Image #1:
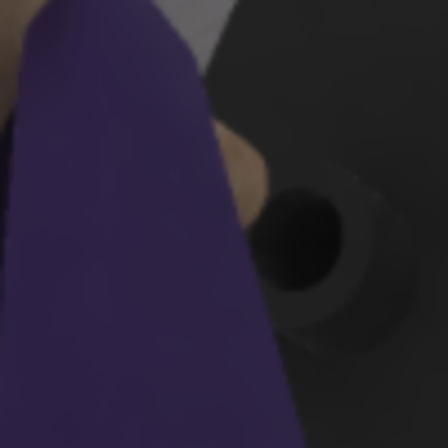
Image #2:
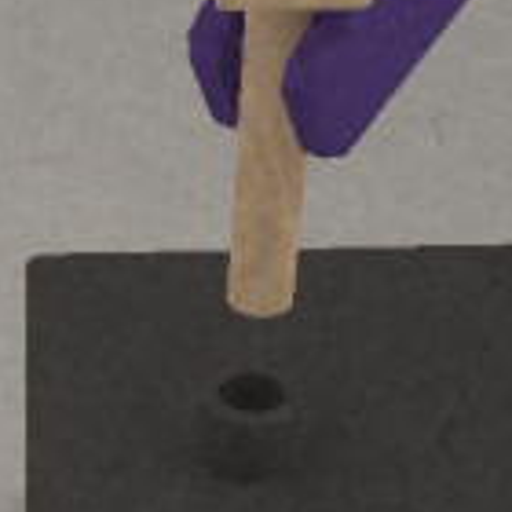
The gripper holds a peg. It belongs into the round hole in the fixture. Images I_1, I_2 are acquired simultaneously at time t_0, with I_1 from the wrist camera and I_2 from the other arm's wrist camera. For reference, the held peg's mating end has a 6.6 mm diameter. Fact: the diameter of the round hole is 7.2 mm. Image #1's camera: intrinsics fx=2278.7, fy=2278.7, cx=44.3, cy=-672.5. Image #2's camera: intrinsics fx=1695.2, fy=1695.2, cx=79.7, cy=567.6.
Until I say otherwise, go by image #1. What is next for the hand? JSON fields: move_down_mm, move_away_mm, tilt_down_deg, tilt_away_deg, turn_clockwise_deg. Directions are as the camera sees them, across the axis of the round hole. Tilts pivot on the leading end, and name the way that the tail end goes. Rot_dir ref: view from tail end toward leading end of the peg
{"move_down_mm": -0.1, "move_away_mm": 0.1, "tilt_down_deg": 0, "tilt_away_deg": 0, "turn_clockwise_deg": 0}
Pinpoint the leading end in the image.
(223, 188)
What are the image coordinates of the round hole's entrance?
(296, 239)
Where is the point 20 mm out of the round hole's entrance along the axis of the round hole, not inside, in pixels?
(164, 145)
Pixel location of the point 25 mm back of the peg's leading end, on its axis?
(32, 58)
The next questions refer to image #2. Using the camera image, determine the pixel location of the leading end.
(260, 298)
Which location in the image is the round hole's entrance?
(253, 392)
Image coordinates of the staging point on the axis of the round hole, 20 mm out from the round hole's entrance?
(264, 225)
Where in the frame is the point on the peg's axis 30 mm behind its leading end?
(282, 13)
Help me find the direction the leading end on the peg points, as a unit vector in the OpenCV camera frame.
[0.00, 0.76, 0.65]
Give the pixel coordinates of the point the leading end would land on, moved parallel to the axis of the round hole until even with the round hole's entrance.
(253, 392)
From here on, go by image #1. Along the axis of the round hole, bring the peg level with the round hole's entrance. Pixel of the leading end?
(297, 240)
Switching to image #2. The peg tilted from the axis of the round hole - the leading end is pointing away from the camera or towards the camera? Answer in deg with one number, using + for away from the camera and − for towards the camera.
0
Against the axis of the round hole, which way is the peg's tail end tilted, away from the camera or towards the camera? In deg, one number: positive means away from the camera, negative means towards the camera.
0
